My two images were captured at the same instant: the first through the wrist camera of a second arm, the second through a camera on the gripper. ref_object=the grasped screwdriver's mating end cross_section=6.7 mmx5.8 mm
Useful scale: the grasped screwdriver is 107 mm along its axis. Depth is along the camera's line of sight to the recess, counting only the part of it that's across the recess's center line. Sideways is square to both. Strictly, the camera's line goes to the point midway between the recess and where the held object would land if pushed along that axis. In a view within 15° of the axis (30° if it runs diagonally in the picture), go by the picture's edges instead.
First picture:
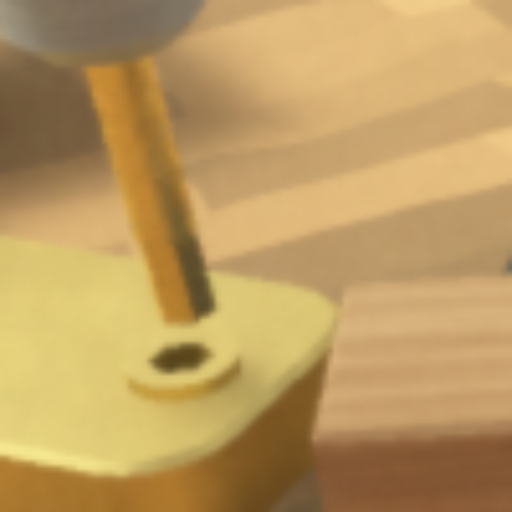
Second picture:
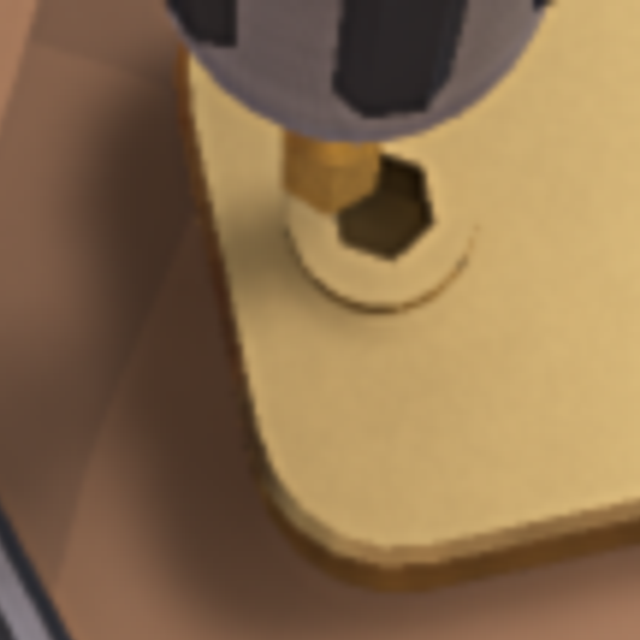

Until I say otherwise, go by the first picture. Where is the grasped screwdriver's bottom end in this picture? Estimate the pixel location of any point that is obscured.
(188, 313)
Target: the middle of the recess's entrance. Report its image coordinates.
(181, 357)
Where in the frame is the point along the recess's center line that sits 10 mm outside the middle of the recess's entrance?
(163, 280)
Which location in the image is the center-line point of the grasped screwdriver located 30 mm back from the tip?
(118, 61)
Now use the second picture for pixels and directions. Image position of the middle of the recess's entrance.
(382, 205)
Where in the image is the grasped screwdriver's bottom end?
(327, 163)
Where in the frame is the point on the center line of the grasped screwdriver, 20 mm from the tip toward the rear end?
(341, 43)
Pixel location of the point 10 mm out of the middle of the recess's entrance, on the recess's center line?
(383, 156)
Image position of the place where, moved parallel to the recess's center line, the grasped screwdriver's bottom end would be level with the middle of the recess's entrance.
(328, 196)
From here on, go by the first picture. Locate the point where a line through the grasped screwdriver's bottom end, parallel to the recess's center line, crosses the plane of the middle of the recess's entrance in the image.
(200, 368)
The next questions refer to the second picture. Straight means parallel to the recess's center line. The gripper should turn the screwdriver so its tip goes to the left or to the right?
So the tip goes to the right.
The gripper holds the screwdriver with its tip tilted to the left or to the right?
The tip is tilted to the left.
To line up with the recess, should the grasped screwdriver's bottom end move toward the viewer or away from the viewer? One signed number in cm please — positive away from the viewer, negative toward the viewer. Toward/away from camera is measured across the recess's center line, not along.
-0.06
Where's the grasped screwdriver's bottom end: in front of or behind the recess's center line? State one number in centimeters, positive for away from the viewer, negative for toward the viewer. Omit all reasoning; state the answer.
+0.06
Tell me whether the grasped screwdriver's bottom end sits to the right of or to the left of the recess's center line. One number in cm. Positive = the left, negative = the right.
+0.34
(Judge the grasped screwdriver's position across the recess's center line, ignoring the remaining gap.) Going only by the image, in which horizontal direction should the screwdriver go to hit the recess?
Rightward
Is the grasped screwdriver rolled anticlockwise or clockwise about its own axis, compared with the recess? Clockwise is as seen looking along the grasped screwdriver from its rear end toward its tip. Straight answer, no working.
Clockwise
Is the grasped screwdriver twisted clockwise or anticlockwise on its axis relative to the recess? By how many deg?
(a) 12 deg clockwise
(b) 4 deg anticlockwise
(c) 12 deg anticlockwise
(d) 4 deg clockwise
a
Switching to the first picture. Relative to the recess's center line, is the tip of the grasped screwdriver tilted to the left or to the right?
Right
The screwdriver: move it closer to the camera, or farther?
Farther
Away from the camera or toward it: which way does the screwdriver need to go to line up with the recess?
away
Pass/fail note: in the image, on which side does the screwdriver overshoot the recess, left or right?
Right
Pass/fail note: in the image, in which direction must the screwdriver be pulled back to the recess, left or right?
Left
